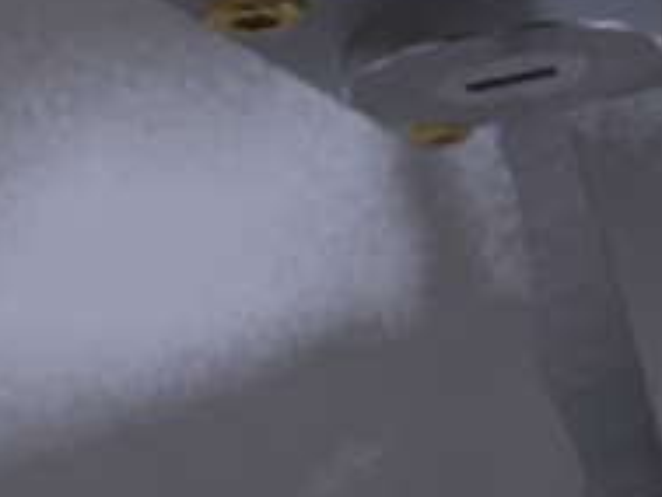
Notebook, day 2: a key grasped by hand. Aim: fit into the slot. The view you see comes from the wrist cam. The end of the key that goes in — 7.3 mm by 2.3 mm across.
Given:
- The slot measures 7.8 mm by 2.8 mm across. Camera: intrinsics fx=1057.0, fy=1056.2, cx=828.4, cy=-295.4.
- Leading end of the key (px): (517, 102)
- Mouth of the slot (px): (512, 79)
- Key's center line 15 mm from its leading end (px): (566, 286)
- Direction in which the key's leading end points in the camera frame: [-0.40, -0.78, 0.49]
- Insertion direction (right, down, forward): [-0.21, -0.82, 0.53]
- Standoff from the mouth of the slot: 0.26 cm
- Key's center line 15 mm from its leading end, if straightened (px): (527, 299)
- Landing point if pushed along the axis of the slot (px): (516, 72)

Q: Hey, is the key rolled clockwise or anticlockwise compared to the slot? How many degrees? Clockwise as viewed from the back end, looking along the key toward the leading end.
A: 0.0°

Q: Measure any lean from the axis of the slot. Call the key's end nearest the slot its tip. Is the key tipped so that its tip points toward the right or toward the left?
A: Its tip points toward the left.

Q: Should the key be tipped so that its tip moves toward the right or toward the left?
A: Its tip should move toward the right.
